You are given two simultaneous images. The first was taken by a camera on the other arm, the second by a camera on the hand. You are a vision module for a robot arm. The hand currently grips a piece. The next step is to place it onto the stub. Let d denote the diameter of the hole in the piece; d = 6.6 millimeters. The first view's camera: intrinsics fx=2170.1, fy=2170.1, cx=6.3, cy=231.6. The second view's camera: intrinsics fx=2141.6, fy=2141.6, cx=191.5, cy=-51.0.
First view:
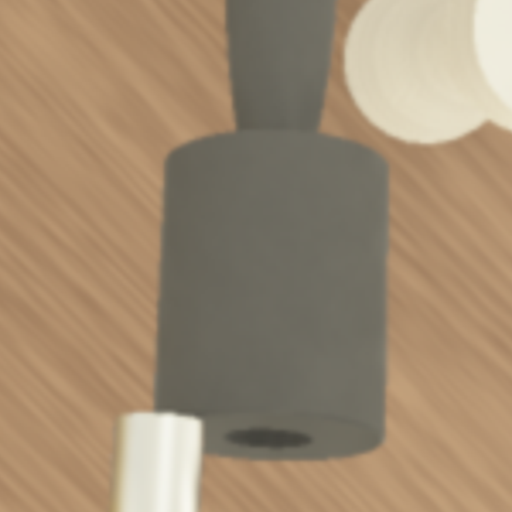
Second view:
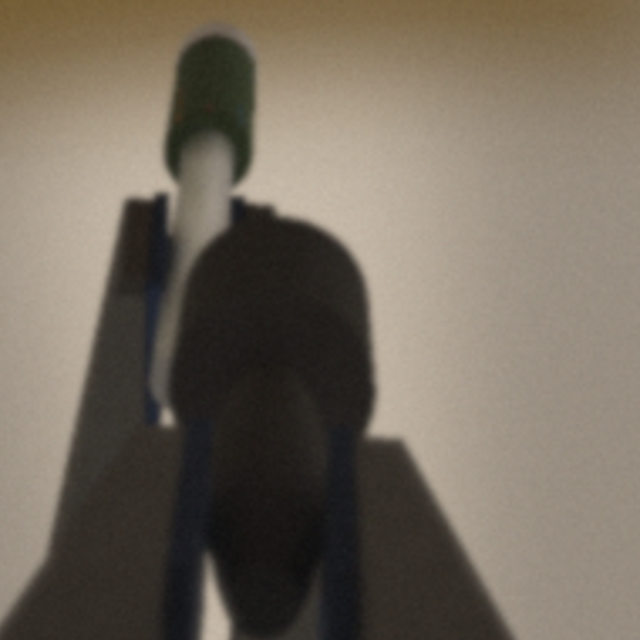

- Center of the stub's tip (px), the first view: (159, 422)
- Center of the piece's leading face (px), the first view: (268, 438)
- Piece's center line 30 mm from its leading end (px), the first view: (279, 58)
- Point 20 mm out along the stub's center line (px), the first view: (176, 148)
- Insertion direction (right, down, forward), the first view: [-0.08, 0.96, -0.25]
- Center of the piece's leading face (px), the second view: (275, 304)
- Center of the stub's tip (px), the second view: (184, 382)
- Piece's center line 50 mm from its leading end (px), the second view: (264, 551)
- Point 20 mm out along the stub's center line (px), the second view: (174, 481)
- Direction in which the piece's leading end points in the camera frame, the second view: [0.05, -0.17, 0.98]
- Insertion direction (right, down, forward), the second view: [0.04, -0.22, 0.98]
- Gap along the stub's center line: 1 mm
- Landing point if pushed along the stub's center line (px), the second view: (275, 301)
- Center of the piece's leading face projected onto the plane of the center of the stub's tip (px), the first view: (267, 448)
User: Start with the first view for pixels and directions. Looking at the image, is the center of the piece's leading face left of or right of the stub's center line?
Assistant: Right
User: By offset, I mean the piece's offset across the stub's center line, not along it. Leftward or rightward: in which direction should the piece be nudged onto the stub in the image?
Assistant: Leftward
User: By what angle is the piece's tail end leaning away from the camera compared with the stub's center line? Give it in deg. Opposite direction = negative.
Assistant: 2
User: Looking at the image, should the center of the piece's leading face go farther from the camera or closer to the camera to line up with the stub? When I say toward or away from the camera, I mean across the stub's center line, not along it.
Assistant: Closer
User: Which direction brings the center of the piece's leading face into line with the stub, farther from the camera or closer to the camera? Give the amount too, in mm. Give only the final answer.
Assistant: Closer, 9 mm
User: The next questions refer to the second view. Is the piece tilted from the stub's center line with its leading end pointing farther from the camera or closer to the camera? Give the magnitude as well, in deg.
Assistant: Farther, 2 deg
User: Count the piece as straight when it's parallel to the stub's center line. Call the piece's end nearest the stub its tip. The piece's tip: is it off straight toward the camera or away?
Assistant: Away, by 2°.
